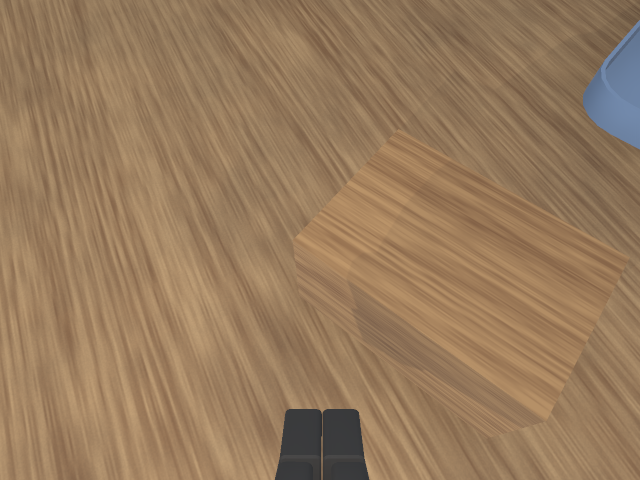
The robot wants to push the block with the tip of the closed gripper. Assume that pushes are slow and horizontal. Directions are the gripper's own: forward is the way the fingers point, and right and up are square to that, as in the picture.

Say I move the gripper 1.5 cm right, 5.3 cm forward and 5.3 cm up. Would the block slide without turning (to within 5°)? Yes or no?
No

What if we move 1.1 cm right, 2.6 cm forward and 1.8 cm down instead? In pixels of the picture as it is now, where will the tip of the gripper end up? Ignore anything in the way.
(353, 433)

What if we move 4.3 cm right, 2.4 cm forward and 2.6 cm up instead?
(455, 322)

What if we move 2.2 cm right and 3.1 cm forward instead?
(383, 380)

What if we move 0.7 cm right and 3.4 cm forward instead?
(342, 376)
